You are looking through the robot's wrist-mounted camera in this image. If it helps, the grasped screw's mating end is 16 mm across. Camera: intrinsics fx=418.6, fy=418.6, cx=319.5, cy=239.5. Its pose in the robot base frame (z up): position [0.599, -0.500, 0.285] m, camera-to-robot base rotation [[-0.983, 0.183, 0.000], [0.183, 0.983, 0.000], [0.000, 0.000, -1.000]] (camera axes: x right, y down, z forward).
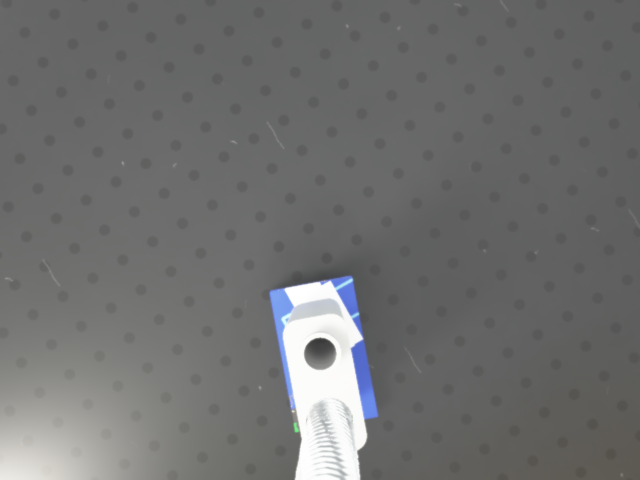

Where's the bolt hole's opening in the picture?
(320, 353)
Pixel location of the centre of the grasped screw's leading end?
(329, 420)
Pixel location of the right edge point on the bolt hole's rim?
(336, 353)
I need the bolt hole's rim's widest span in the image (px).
33
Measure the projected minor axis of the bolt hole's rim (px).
33
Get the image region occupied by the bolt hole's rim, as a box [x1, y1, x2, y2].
[303, 337, 336, 370]
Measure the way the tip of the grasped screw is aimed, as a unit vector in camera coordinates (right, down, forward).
[0.04, 0.00, 1.00]
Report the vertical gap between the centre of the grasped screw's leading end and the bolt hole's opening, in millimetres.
76.1
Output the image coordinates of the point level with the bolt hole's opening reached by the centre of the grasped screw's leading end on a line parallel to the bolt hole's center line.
(326, 356)
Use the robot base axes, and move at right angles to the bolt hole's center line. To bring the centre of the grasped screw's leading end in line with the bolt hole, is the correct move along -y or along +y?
-y
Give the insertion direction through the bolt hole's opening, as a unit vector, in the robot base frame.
[0.00, 0.00, -1.00]
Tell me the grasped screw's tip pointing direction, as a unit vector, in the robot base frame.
[-0.04, 0.01, -1.00]
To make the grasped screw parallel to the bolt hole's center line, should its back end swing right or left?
Right
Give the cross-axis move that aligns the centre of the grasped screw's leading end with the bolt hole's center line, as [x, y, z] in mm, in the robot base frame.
[2.8, -1.8, 0.0]
